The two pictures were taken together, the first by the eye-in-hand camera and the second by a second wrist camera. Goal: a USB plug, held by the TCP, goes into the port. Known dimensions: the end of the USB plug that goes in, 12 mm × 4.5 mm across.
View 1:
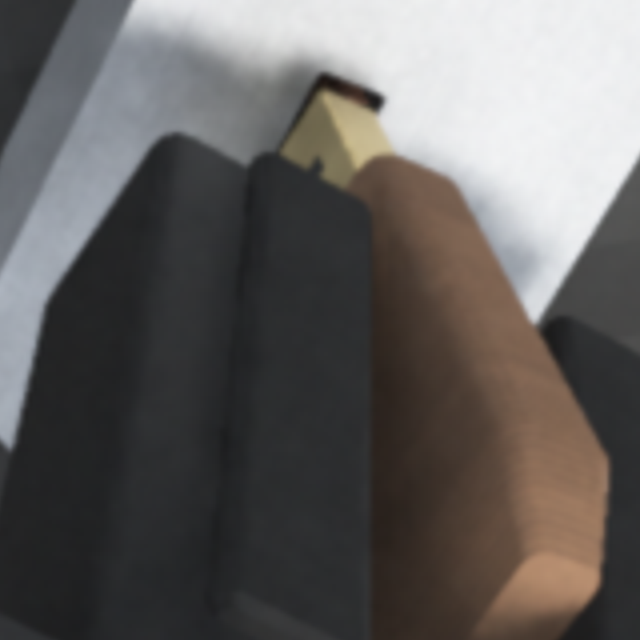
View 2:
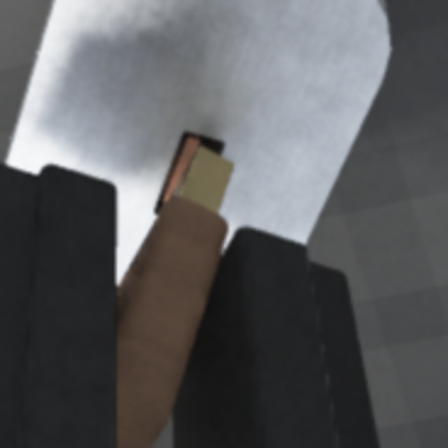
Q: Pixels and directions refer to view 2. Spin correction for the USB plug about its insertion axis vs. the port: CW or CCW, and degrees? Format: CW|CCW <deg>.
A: CCW 6
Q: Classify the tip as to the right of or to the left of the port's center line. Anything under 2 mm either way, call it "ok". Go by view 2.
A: ok
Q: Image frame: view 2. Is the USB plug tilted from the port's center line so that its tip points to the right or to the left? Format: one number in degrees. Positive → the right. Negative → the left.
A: 10
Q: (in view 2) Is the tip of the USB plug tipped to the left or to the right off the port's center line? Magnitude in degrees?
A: 10 deg right
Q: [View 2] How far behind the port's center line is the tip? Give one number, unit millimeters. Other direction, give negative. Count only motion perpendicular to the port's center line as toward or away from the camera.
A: 0.0
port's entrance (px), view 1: (313, 159)
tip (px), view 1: (300, 171)
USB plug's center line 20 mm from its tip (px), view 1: (378, 348)
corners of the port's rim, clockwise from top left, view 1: (320, 69), (388, 96), (306, 245), (239, 220)
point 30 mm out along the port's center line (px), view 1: (349, 430)
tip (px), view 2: (196, 190)
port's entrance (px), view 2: (188, 178)
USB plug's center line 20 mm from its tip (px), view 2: (153, 309)
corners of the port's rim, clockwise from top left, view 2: (183, 129), (226, 142), (193, 225), (151, 213)
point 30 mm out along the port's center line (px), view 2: (171, 368)
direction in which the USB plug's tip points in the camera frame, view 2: [0.24, -0.56, 0.79]
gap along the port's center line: 2.0 mm
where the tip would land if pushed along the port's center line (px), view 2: (197, 179)
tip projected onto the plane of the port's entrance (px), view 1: (299, 156)
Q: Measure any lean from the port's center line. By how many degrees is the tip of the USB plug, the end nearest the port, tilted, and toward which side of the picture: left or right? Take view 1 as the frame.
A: 9° to the left
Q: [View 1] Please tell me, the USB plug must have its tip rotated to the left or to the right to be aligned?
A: To the right.
